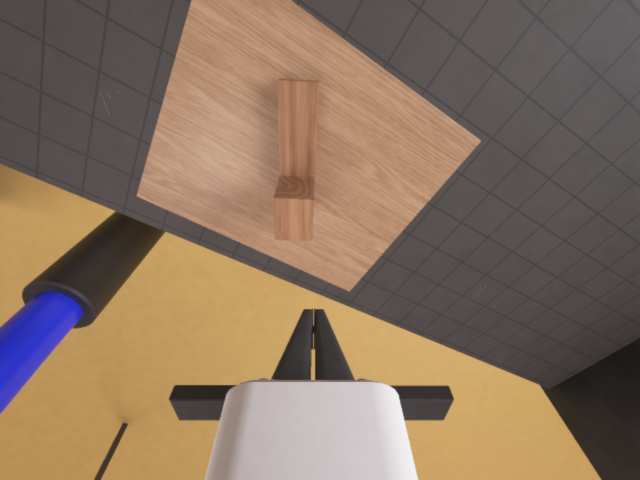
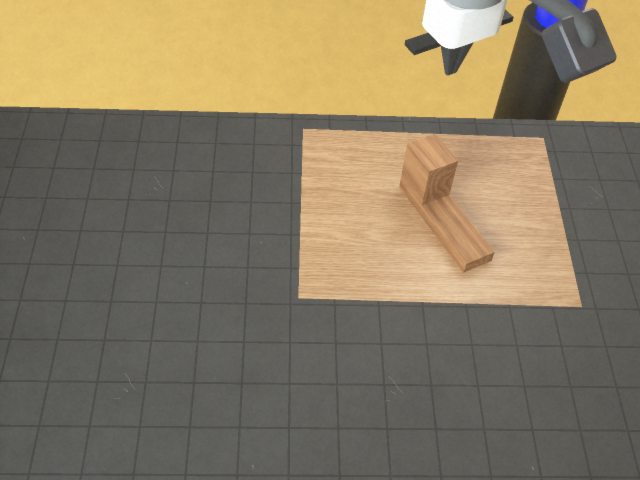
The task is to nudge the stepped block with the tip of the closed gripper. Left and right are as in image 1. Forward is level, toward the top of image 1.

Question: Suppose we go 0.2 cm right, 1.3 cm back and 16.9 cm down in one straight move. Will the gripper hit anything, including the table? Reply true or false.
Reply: true
